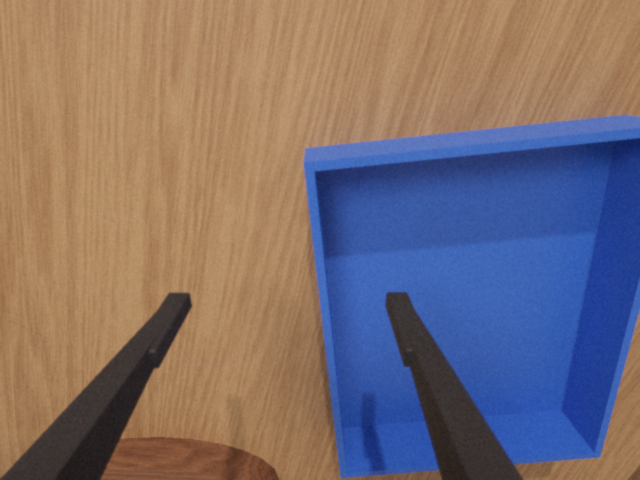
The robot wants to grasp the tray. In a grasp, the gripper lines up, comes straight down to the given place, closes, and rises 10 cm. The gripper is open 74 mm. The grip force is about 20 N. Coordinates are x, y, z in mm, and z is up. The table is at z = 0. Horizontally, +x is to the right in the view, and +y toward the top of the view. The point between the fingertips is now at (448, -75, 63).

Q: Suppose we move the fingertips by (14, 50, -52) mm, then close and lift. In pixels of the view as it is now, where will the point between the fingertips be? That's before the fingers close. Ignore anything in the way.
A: (322, 144)

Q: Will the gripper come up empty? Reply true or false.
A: true

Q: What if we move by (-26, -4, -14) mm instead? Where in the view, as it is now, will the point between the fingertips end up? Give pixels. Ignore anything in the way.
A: (228, 291)

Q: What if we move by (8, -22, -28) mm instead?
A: (310, 308)
